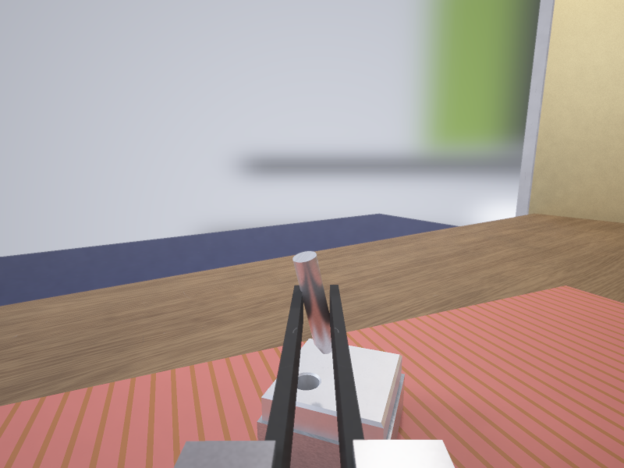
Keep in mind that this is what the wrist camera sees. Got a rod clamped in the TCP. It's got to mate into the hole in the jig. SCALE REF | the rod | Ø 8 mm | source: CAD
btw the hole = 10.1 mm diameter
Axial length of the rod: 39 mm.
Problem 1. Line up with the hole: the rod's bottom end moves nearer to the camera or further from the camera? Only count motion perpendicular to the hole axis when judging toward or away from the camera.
Further

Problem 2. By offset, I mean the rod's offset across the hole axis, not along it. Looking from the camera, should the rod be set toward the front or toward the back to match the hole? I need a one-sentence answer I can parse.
It should be set toward the back.

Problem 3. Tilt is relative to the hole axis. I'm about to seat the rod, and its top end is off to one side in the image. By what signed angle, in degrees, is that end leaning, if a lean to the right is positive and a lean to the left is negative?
-11.1°

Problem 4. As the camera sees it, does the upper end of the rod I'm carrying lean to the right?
No

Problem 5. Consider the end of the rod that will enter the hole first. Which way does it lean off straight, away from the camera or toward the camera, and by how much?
Away from the camera, 10.0°

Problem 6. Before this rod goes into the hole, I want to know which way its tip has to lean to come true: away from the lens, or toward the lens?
Toward the lens
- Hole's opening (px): [306, 380]
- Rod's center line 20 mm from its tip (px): [315, 305]
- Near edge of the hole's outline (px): [306, 389]
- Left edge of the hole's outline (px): [293, 381]
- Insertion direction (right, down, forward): [0.00, 0.98, 0.21]
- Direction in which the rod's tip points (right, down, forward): [0.19, 0.91, 0.37]

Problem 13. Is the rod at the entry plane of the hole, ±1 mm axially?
No
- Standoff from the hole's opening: 14.6 mm
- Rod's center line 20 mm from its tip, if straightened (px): [326, 299]
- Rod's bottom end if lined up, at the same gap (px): [306, 346]
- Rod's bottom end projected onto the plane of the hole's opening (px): [326, 385]
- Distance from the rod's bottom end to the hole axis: 8.2 mm
